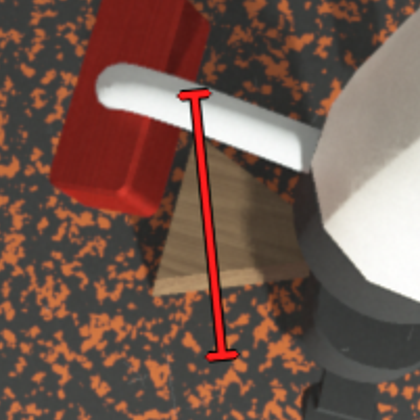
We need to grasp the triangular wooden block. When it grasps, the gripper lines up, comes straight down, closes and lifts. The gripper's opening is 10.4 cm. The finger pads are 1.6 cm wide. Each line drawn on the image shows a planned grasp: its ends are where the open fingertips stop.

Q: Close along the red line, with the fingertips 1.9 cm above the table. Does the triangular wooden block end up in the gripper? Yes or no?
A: Yes
